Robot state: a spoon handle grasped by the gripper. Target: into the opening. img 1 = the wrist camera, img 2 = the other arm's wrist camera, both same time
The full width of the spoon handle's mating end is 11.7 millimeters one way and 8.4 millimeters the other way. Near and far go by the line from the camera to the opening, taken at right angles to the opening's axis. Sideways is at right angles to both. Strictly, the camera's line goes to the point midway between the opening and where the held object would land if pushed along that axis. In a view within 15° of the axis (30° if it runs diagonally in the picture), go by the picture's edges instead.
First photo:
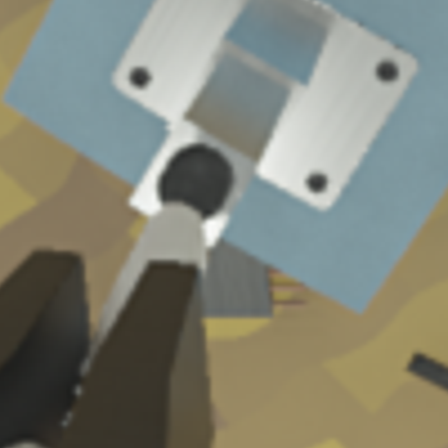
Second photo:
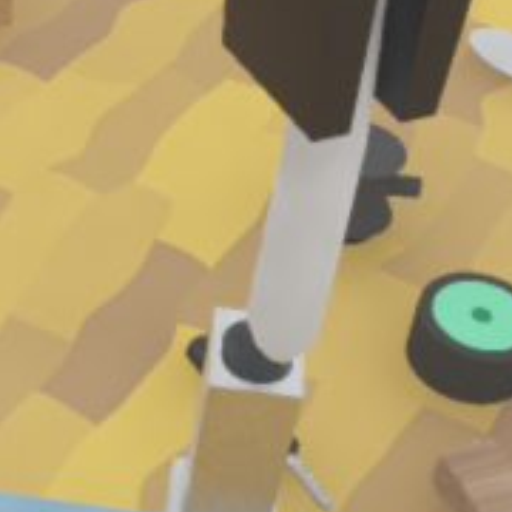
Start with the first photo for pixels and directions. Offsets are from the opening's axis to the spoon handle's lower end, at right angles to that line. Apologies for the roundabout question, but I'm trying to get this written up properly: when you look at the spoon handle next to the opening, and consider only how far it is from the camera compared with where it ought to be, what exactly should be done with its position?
Move it closer to the camera
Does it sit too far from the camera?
Yes.
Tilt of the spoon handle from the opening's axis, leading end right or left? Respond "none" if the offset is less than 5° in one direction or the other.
none
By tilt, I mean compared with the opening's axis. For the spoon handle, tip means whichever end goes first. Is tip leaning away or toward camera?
away
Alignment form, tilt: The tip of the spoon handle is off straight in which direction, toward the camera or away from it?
The tip is off straight by 4° away from the camera.
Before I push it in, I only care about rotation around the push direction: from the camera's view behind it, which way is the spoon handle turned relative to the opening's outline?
Counterclockwise
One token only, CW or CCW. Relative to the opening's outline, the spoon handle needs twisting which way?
CW
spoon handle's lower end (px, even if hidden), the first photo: [182, 230]
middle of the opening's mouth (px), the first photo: [194, 184]
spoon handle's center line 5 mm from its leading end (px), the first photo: [177, 243]
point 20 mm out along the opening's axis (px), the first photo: [163, 240]
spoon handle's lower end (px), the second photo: [276, 346]
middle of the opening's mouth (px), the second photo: [257, 351]
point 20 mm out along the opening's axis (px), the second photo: [279, 246]
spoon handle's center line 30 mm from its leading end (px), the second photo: [318, 168]
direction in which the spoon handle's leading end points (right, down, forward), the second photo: [-0.08, 0.84, 0.54]
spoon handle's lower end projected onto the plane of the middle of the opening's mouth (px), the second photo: [269, 375]
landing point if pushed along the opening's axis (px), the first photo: [191, 215]
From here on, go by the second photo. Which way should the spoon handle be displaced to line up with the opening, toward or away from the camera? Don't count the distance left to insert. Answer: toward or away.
away
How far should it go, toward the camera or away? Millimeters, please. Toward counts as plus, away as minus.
-4.6 mm
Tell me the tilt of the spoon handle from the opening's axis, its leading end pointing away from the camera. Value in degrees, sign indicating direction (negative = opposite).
-5
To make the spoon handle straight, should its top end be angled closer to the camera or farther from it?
It should be angled closer to the camera.
